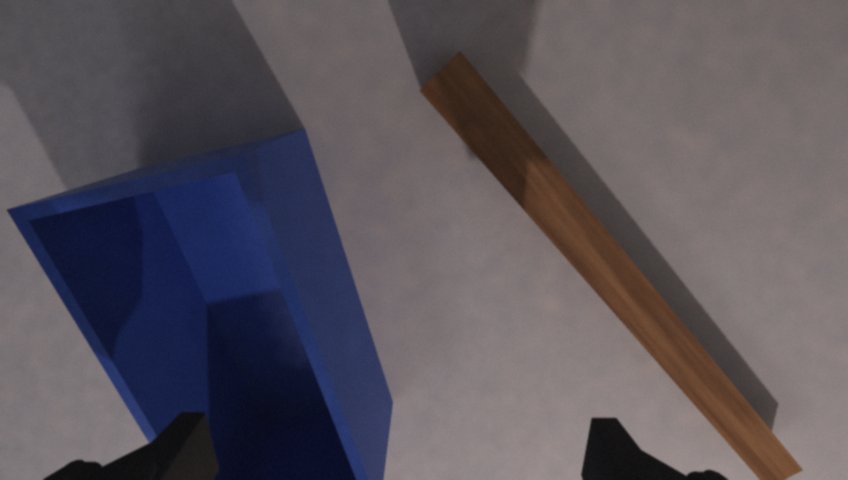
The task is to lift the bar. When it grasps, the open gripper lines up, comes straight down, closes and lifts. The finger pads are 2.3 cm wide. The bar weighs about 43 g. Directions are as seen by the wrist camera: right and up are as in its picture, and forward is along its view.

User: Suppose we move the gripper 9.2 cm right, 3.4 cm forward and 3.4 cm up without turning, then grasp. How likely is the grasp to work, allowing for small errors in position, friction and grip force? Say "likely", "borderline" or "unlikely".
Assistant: borderline

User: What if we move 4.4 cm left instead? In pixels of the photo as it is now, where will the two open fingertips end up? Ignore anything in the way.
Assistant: (66, 442) and (436, 447)
